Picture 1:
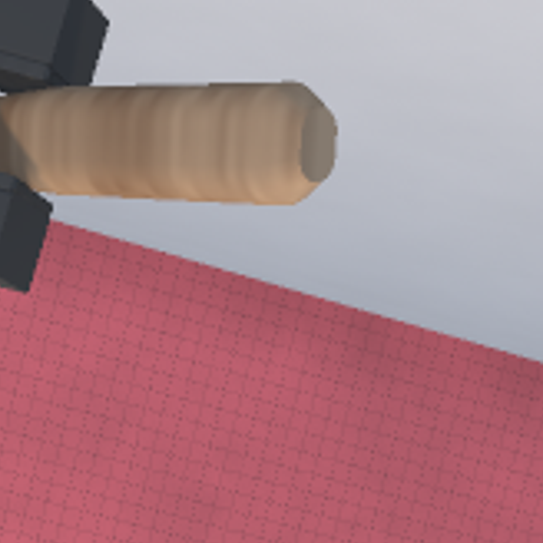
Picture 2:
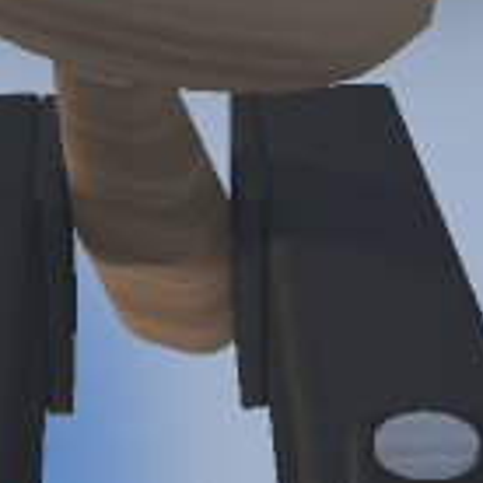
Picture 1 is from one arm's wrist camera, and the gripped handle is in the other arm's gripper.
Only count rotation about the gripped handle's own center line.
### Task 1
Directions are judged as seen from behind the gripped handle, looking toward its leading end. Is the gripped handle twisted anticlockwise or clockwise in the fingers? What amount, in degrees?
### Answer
Clockwise, 18°
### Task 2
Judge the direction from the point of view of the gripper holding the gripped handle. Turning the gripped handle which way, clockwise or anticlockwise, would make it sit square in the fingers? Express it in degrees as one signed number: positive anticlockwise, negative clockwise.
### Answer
18
